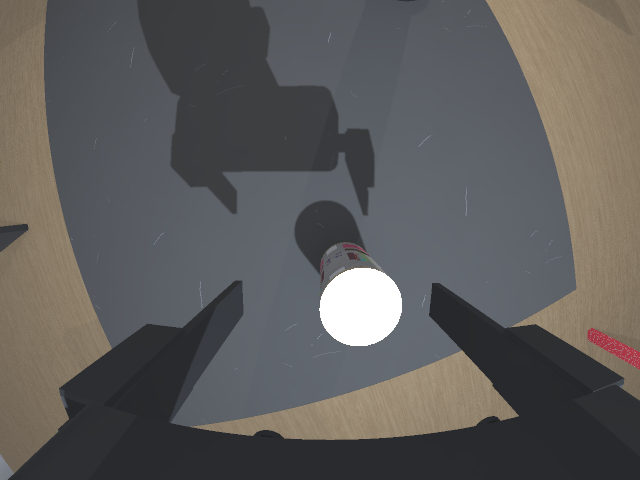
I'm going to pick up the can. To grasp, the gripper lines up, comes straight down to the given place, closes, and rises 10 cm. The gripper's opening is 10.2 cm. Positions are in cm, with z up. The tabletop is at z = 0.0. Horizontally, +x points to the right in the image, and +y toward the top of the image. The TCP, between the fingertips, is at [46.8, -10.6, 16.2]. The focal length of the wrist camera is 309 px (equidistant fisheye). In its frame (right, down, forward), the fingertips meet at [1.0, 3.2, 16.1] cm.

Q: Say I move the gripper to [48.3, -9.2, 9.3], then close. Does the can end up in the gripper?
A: No

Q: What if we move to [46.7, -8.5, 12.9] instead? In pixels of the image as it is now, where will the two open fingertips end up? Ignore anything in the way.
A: [253, 249] and [413, 252]

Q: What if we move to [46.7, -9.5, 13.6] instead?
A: [251, 268] and [416, 270]

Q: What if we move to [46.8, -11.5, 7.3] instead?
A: [270, 276] and [393, 278]

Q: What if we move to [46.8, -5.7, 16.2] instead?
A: [240, 206] and [434, 210]
